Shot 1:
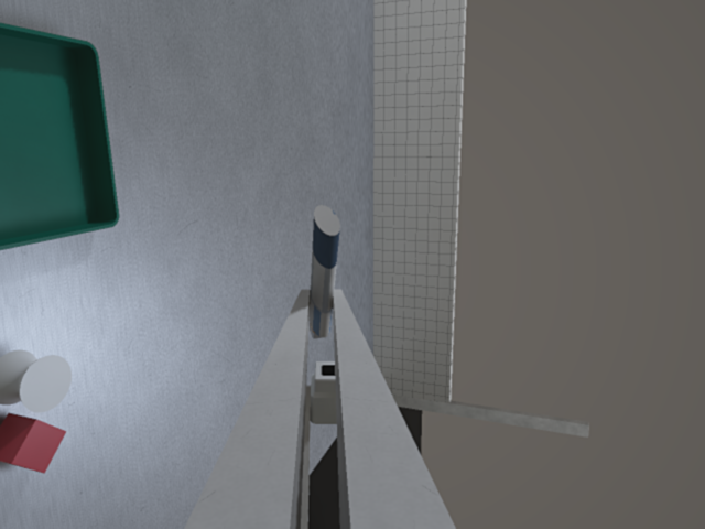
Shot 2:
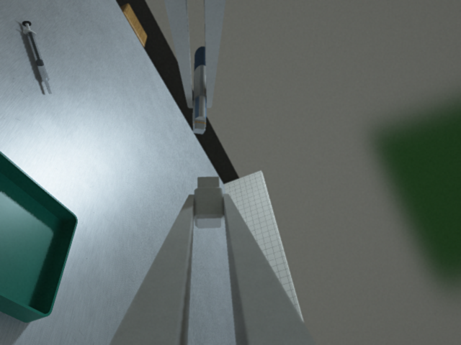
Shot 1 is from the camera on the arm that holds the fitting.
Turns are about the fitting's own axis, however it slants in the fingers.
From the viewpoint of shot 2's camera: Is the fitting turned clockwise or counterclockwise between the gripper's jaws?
Clockwise

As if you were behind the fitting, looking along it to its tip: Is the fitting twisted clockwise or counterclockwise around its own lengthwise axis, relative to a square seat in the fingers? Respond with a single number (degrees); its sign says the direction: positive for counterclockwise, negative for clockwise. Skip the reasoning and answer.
15

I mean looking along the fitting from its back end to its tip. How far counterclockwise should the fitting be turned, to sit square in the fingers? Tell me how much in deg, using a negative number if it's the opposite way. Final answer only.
-15
